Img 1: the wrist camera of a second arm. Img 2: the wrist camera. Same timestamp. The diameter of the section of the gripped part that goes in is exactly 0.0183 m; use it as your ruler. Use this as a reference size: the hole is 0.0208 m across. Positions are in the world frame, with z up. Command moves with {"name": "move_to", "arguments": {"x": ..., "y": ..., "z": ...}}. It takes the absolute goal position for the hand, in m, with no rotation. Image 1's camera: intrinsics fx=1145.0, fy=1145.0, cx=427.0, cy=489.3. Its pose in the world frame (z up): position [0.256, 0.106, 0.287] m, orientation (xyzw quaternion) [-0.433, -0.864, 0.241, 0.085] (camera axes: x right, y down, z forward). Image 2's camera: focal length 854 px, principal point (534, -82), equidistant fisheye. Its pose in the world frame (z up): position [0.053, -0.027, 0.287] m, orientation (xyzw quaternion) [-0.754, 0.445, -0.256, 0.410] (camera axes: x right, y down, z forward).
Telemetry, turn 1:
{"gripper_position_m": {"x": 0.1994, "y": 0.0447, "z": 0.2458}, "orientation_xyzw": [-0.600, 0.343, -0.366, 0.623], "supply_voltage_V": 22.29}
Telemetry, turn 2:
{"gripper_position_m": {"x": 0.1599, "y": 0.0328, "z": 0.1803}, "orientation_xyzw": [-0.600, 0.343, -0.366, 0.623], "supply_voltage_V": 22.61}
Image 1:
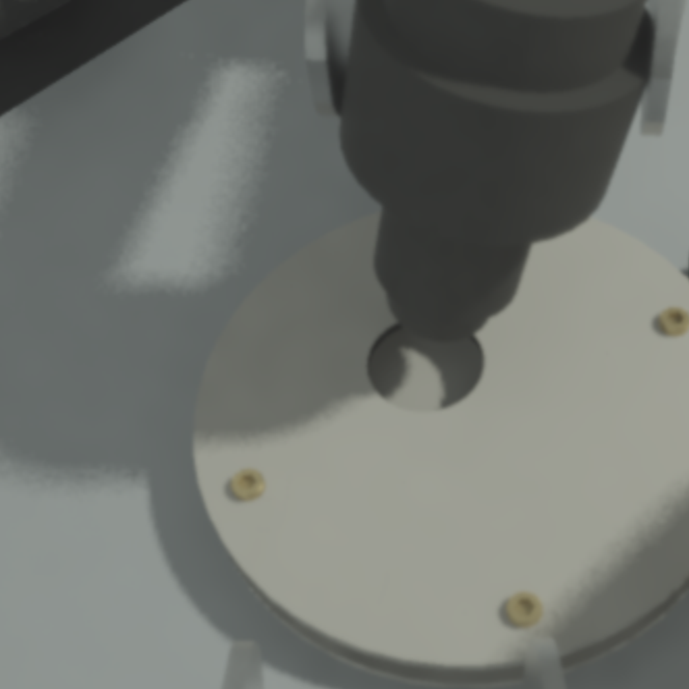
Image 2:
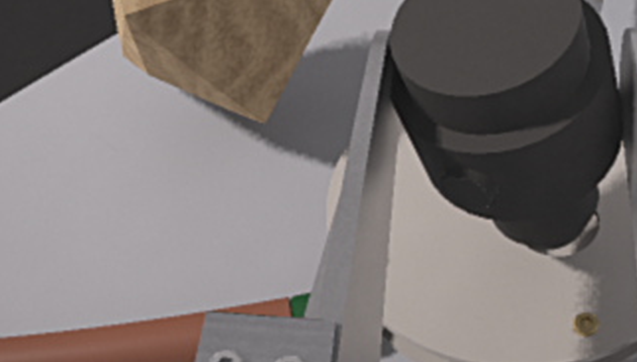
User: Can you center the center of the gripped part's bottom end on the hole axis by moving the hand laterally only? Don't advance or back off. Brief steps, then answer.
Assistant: Now at {"x": 0.1599, "y": 0.0328, "z": 0.1803}
Move by {"x": 0.0061, "y": 0.0012, "z": 0.0000}
x: 0.1599 + 0.0061 = 0.1660
y: 0.0328 + 0.0012 = 0.0340
z: 0.1803 + 0.0000 = 0.1803
Answer: {"name": "move_to", "arguments": {"x": 0.1660, "y": 0.0340, "z": 0.1803}}
